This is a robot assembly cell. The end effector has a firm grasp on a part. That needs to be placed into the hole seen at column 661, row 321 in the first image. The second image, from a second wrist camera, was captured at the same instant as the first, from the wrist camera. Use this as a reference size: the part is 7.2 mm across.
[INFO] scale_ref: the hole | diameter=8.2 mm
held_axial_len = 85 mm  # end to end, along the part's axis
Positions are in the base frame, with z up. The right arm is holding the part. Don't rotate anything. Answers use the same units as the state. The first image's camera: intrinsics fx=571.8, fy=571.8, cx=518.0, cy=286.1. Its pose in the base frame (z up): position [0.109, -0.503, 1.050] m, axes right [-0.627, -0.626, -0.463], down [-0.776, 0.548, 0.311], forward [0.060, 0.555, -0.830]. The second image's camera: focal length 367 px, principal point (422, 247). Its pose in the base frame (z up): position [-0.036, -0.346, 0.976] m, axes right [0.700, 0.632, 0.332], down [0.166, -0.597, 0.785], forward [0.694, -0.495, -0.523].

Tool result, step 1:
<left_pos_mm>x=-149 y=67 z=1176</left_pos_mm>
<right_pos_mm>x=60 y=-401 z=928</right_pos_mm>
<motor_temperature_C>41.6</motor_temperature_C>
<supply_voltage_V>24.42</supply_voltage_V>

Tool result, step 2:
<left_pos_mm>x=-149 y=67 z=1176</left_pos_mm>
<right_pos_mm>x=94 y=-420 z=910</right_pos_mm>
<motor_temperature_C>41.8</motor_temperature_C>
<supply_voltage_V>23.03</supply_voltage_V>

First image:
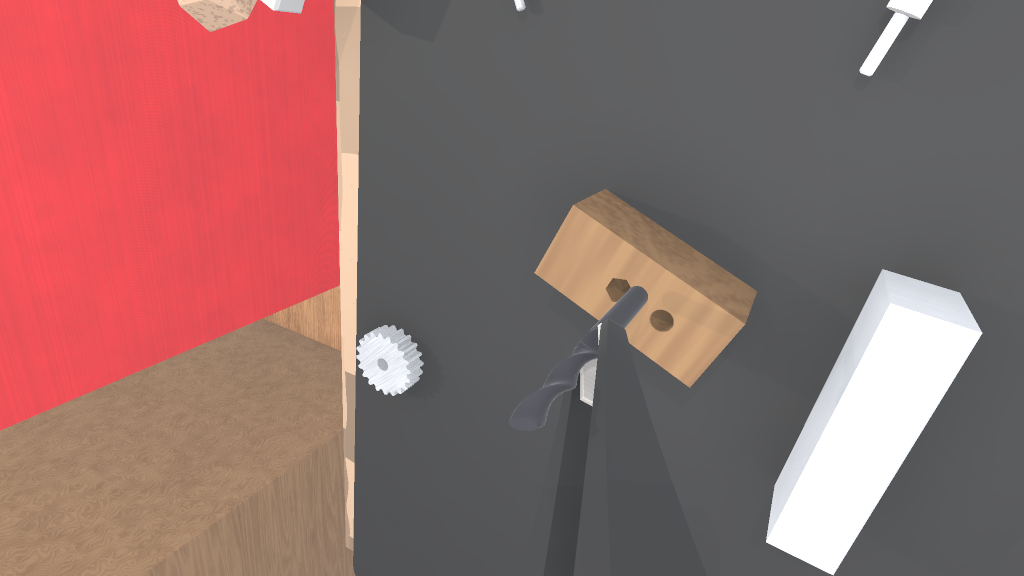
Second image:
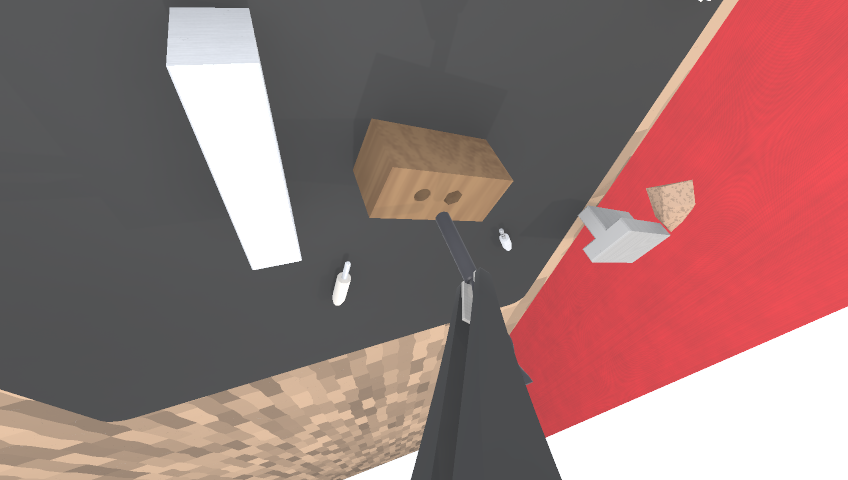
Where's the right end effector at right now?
x=94 y=-420 z=910
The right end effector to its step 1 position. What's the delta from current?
x=-34 y=19 z=18
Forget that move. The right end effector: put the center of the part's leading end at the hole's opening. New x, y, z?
x=81 y=-417 z=903
